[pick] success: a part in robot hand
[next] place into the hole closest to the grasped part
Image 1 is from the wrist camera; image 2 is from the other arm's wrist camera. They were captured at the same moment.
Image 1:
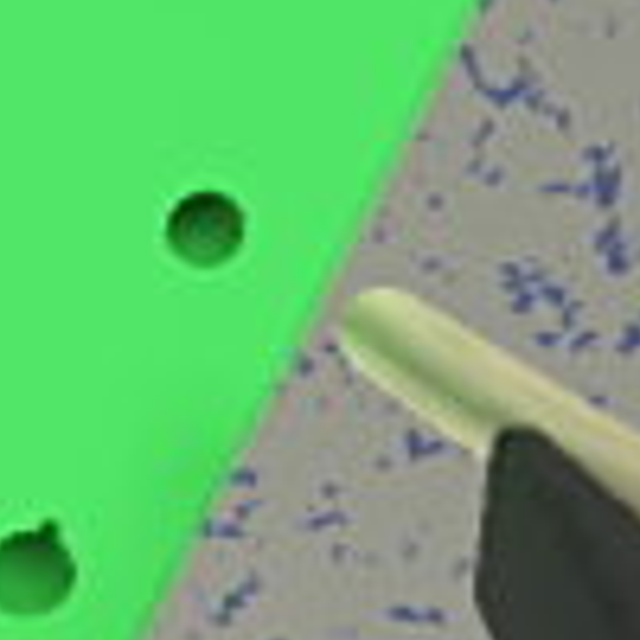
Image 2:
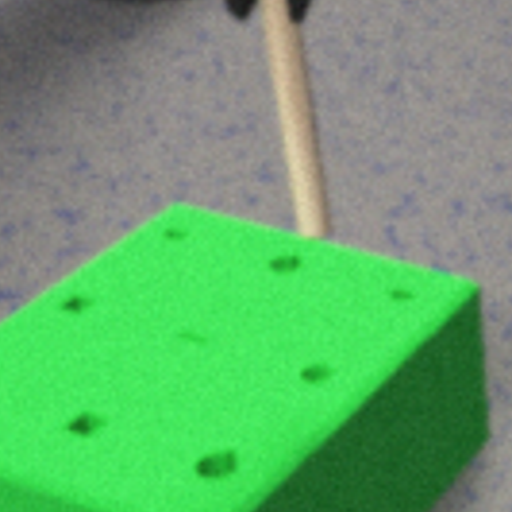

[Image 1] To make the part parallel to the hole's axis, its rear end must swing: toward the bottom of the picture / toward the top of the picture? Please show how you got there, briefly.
Tip at x=378, y=328
30 mm back along its center line: x=595, y=472
If it were straight, that would be at x=615, y=541
The difference has a component of 68.0 px toward the top of the picture
At about 23.23 px/mm, that's 68.0 / 23.23 = 2.9 mm
Its rear end leans asin(2.9 / 30) = 6° that way, so its tip points toward the bottom of the picture
Answer: Down
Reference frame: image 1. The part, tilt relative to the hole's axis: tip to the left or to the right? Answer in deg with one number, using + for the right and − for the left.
2
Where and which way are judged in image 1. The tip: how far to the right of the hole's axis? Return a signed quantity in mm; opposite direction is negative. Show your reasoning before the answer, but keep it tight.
Tip at x=378, y=328, hole at x=205, y=229
Gap along the axis ≈ 22.6 mm
Pushed straight in, it lands at x=254, y=217
Its miss has a component of 48.0 px to the right
Scale that way ≈ 17.04 px/mm
Offset = 48.0 / 17.04 = 2.8 mm
Answer: 2.8
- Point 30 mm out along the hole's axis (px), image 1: x=368, y=387
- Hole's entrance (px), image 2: x=316, y=373
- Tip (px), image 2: x=316, y=234
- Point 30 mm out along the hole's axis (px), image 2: x=286, y=187
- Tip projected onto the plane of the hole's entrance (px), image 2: x=336, y=371
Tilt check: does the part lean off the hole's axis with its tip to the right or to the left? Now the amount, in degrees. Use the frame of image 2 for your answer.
1° right
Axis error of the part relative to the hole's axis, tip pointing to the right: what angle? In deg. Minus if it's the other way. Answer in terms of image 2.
1
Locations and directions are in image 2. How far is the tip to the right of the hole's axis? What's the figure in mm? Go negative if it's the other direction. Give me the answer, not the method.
2.9
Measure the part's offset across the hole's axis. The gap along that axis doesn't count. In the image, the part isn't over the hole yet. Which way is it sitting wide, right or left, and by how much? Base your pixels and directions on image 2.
Right, 2.9 mm
